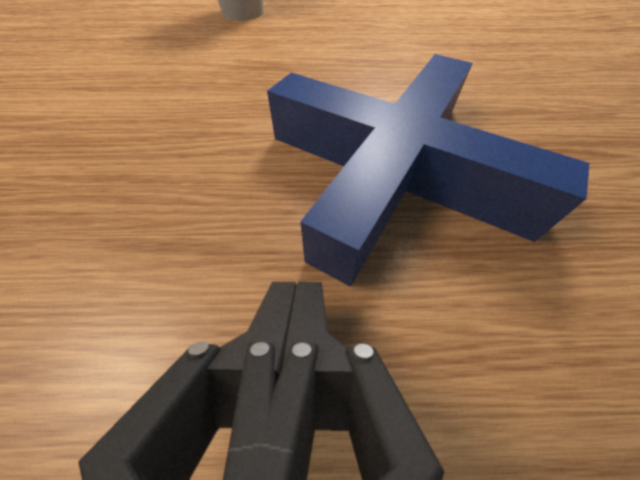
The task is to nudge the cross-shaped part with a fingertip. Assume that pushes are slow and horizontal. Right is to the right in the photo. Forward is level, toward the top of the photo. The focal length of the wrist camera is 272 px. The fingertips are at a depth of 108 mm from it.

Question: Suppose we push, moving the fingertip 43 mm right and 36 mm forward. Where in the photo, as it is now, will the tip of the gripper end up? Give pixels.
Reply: (391, 229)

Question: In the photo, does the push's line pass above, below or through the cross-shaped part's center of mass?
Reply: Below it

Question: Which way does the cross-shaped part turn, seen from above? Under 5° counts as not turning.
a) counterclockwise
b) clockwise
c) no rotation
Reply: a
